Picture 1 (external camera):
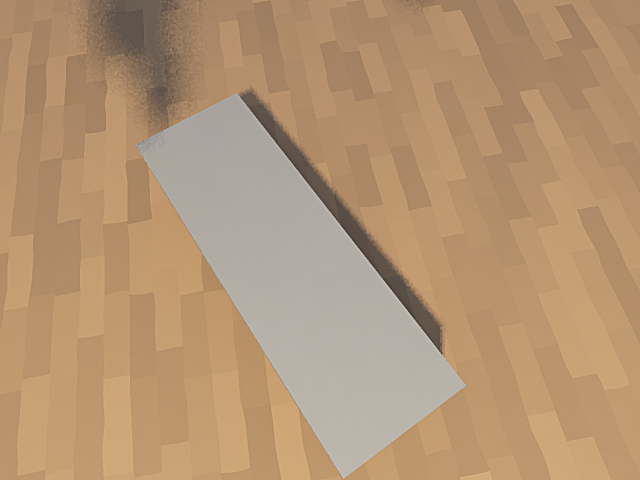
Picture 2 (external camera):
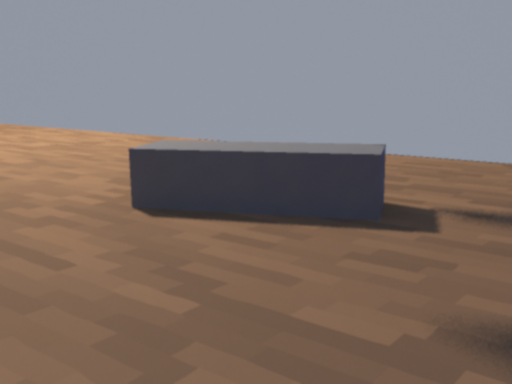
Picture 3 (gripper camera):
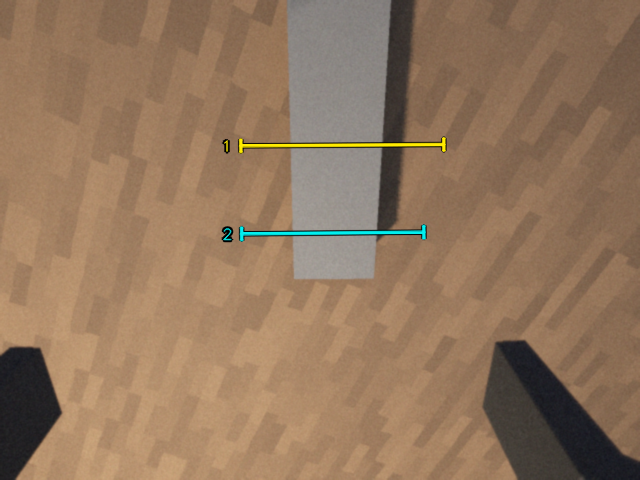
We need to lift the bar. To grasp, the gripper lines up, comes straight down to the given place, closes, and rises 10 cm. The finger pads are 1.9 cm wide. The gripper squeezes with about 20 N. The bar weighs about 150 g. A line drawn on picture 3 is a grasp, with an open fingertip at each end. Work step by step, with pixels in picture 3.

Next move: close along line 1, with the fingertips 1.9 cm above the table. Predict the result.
Open fingertips: (240, 145) and (443, 144)
Way in: clear.
The fingers overlap it by 1.2 cm from their tips.
Width at the pads: 4.1 cm
Once gripped, the pads press on it head-on.
Weight: about 150 g
Center of mass: (334, 149), 0.3 cm horizontally from the middle of where it's gripped
The pads can hold that.
Answer: It's held firmly, and lifts cleanly.
